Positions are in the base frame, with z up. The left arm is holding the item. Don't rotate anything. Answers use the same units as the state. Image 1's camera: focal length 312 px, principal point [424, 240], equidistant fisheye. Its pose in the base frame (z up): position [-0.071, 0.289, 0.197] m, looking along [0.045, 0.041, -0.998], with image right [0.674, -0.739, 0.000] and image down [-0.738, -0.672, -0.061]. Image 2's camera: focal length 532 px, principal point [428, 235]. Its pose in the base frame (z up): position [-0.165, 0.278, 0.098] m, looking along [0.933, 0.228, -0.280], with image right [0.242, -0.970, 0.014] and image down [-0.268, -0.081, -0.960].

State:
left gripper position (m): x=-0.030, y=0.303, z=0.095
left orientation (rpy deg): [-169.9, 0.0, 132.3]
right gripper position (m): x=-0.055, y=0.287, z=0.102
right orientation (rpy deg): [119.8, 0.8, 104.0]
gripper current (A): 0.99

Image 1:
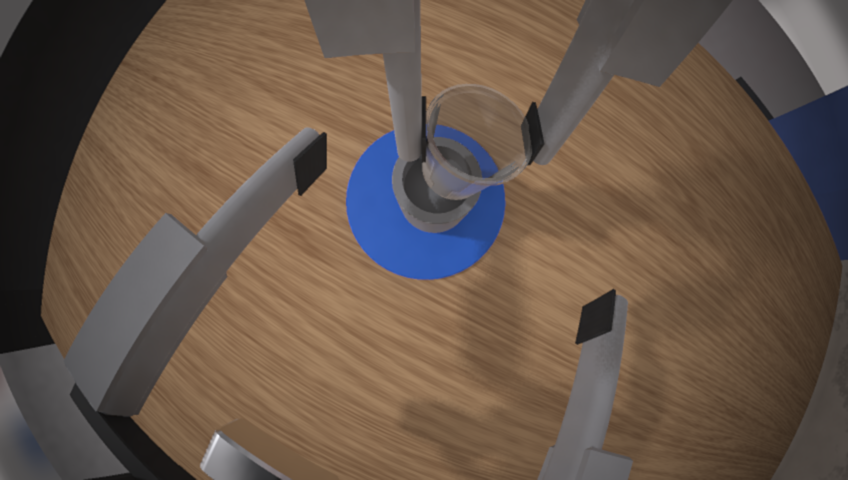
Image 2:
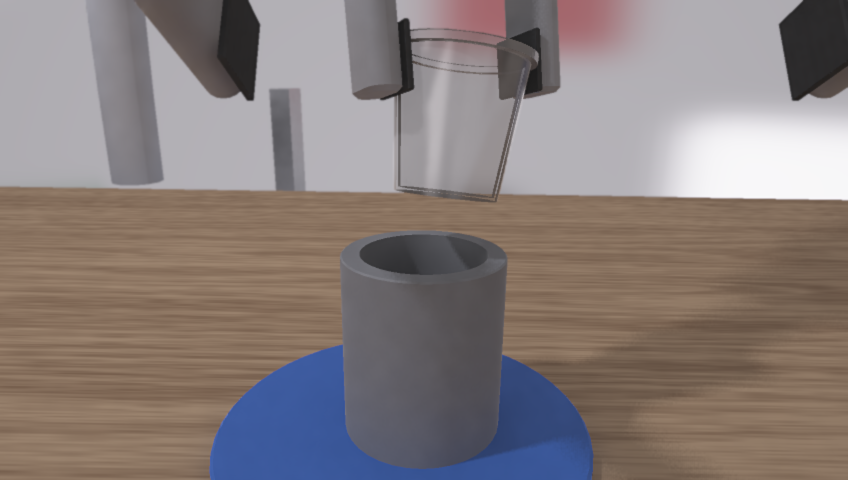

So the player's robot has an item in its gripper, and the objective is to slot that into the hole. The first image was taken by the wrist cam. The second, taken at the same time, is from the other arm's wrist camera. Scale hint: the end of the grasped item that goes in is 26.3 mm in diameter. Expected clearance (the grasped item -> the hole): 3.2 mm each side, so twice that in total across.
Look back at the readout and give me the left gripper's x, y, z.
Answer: x=-0.030, y=0.303, z=0.095
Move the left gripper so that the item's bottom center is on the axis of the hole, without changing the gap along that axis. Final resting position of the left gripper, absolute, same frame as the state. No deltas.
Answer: x=-0.034, y=0.307, z=0.095
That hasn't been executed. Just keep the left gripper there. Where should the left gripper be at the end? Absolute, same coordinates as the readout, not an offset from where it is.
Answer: x=-0.030, y=0.303, z=0.095
